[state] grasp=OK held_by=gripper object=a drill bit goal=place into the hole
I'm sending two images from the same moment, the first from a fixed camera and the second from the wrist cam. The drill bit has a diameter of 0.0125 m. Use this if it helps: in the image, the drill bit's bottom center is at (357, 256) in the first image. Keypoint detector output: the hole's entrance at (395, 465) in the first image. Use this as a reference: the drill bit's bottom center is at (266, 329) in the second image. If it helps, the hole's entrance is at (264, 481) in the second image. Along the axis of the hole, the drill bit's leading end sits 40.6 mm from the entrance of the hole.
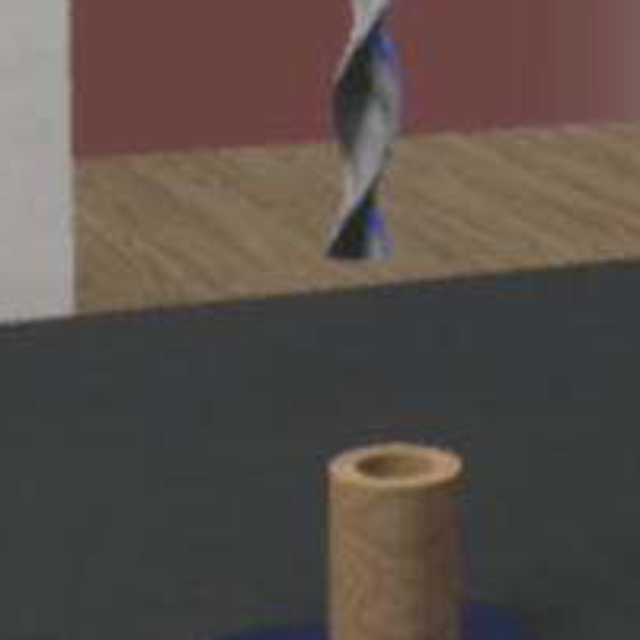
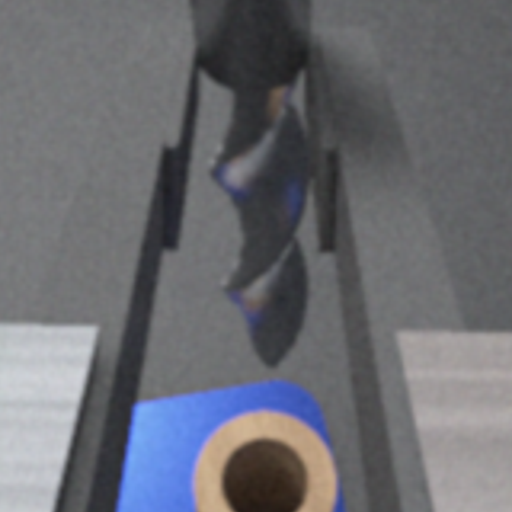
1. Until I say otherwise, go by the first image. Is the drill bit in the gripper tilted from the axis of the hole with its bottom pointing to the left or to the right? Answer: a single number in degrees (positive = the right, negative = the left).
-3
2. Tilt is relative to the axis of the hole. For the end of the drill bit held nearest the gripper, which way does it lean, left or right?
right
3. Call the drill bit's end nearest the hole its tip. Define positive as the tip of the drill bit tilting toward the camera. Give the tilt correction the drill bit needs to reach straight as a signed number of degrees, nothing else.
2
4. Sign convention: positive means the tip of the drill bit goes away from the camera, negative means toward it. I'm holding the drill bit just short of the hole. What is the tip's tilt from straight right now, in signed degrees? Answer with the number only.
2
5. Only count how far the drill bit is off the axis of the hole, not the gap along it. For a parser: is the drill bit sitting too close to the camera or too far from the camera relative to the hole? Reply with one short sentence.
It is too close to the camera.
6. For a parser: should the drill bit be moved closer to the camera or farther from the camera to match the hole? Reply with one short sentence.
It should be moved farther from the camera.
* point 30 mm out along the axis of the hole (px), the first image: (395, 310)
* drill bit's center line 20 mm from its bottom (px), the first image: (363, 149)
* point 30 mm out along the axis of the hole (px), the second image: (268, 405)
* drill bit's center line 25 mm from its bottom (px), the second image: (262, 248)
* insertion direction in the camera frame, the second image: [-0.02, 0.70, 0.72]
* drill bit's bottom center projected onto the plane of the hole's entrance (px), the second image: (262, 439)
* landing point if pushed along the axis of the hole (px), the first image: (357, 468)
